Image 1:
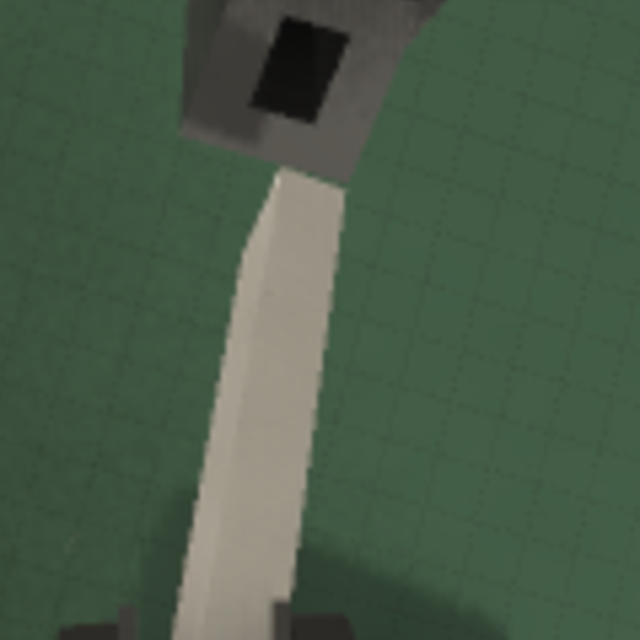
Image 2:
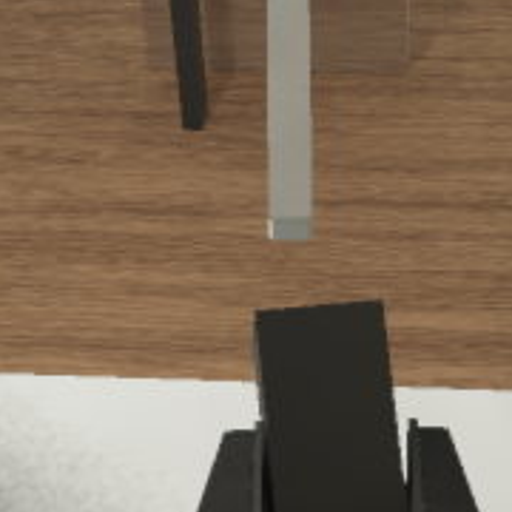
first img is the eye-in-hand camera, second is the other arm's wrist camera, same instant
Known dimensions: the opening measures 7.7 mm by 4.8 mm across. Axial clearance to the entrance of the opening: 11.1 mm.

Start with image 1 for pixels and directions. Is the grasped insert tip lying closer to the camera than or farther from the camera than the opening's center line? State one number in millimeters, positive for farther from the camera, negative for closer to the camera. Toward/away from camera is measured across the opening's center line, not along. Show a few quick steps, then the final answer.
Image 1: tip at (294, 218), opening at (299, 70)
Image 2: tip at (290, 231), opening at (314, 322)
Let g be the gap along the axis, d the offset away from image 1's camera, and s the offset to the right in image 1
s ≈ -0.3 mm
In image 1 it looks 9.7 mm out along the axis: 0.52 g + 0.85 d = 9.7
In image 2 it looks 9.9 mm out along the axis: 0.98 g - 0.2 d + 0.09 s = 9.9
Solving: g = 11.1 mm, d = 4.6 mm
So: 4.6
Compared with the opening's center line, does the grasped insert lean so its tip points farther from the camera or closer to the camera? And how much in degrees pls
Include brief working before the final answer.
Tip at (294, 218)
30 mm back along its center line: (249, 499)
If it were straight, that would be at (294, 513)
The difference has a component of 12.3 px closer to the camera
At about 13.05 px/mm, that's 12.3 / 13.05 = 0.9 mm
Its tail end leans asin(0.9 / 30) = 2° that way, so its tip points farther from the camera
So: 2° farther
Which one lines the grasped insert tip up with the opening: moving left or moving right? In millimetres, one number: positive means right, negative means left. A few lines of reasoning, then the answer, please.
Tip at (294, 218), opening at (299, 70)
Gap along the axis ≈ 11.1 mm
Pushed straight in, it lands at (294, 127)
Its miss has a component of 4.9 px left
Scale that way ≈ 14.48 px/mm
Offset = 4.9 / 14.48 = 0.3 mm
So: 0.3
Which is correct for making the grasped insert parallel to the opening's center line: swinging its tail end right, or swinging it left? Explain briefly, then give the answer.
Tip at (294, 218)
30 mm back along its center line: (249, 499)
If it were straight, that would be at (294, 513)
The difference has a component of 45.2 px left
At about 17.2 px/mm, that's 45.2 / 17.2 = 2.6 mm
Its tail end leans asin(2.6 / 30) = 5° that way, so its tip points right
So: right
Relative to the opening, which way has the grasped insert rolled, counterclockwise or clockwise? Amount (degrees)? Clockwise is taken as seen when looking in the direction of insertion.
2° clockwise
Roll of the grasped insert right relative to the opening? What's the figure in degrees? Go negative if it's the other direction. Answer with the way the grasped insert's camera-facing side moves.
2
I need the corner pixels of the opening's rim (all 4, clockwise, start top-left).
(283, 14), (351, 34), (314, 125), (248, 106)
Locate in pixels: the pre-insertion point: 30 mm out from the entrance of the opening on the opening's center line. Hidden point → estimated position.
(300, 335)
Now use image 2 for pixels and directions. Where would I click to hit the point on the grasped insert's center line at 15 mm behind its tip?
(288, 98)
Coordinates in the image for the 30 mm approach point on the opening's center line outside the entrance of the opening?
(284, 48)
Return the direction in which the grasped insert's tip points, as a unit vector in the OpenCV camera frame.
[0.03, 0.98, -0.21]
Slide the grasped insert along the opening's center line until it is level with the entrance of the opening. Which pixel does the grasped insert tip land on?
(301, 332)
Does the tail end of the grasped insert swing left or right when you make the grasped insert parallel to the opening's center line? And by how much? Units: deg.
5° left
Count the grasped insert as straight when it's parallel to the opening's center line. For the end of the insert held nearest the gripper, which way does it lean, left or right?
right
